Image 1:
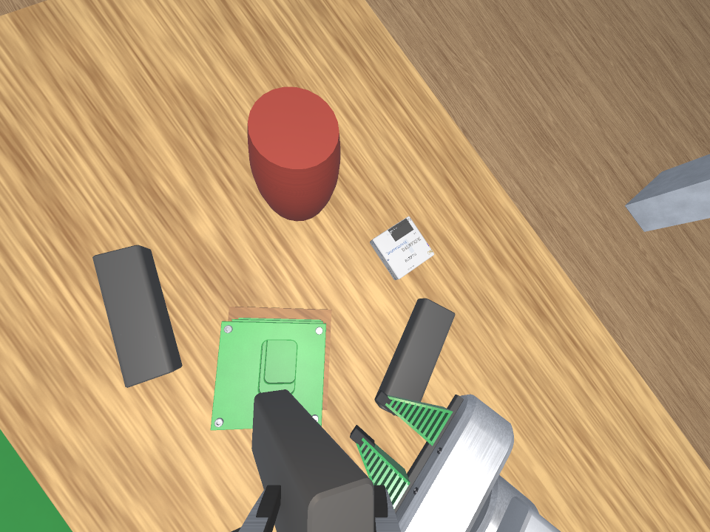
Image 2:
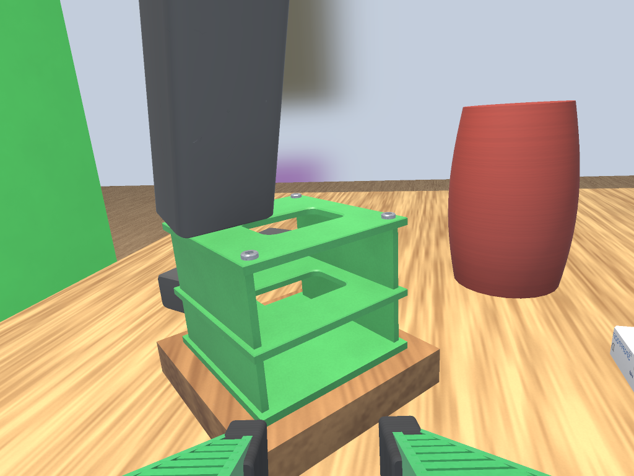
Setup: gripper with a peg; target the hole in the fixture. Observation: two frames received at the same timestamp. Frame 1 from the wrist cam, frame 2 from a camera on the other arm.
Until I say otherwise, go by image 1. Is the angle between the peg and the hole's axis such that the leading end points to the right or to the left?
left

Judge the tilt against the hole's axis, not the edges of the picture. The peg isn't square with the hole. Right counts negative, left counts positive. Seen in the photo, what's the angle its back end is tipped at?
-16°

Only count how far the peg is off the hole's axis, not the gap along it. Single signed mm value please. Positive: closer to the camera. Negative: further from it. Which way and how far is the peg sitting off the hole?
-33

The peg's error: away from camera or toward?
Away from the camera.

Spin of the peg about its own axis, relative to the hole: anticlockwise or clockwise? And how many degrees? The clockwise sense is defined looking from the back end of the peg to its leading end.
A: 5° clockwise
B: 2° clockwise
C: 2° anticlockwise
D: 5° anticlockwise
C
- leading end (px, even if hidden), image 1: [271, 419]
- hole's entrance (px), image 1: [278, 367]
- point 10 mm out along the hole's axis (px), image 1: [276, 370]
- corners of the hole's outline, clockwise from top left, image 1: [262, 340], [297, 340], [293, 395], [258, 395]
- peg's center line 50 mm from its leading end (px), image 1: [289, 453]
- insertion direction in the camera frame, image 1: [-0.18, 0.14, 0.97]
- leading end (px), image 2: [216, 214]
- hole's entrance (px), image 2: [293, 219]
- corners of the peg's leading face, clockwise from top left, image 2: [157, 211], [243, 194], [272, 217], [182, 239]
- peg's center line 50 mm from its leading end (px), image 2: [216, 77]
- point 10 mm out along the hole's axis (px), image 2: [291, 196]
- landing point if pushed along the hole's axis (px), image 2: [219, 236]
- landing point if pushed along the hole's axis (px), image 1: [272, 415]
